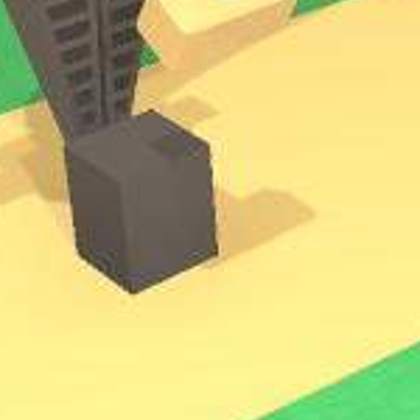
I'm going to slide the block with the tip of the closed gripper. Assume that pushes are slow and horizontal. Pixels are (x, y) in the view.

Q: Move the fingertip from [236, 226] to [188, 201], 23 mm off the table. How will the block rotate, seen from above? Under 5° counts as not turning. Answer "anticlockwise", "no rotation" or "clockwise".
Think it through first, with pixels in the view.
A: In the view, it goes mostly left.
The center of mass is at [142, 201].
The push's line passes above the center of mass.
Pushing left, above the center of mass, turns it counterclockwise.
Answer: anticlockwise
